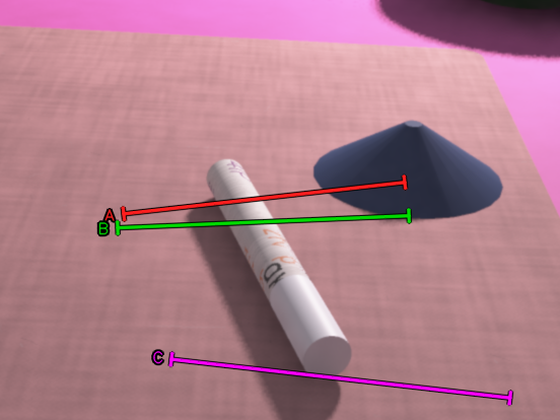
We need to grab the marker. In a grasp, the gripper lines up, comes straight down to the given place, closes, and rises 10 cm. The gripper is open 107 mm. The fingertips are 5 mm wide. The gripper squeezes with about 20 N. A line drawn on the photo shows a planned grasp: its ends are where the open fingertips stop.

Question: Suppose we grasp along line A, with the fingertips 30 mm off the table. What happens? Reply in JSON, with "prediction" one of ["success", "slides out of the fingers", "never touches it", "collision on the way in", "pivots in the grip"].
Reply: {"prediction": "never touches it"}
